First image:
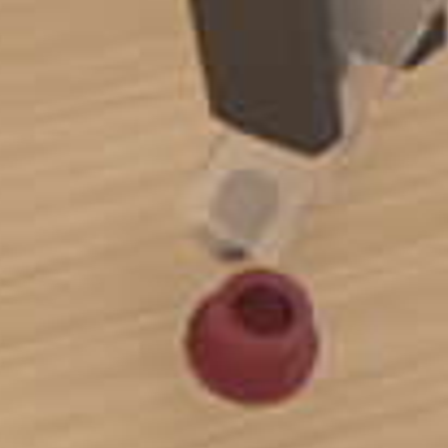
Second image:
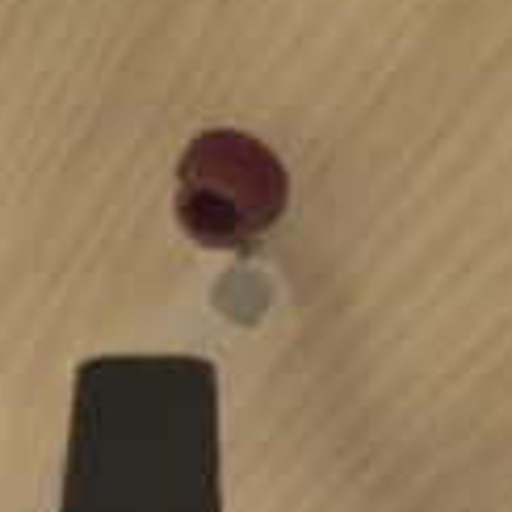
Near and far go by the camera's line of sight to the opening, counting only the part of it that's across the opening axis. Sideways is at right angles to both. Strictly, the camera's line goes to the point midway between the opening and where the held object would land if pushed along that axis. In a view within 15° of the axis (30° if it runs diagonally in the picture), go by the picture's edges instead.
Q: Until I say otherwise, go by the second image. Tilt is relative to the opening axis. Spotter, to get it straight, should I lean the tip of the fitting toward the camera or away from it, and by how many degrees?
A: Away from the camera, 7°
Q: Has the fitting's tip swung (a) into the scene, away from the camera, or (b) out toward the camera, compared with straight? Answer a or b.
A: b
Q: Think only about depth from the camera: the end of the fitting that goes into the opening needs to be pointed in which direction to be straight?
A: Away from the camera
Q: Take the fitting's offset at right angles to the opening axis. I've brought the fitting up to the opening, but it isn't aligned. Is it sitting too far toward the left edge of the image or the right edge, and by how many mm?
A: The right edge, 7.9 mm
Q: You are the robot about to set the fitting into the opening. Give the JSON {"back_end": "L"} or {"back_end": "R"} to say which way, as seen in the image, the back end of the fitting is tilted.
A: {"back_end": "L"}
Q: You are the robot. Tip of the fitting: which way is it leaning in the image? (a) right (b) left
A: a
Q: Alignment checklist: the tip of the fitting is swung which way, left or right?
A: right
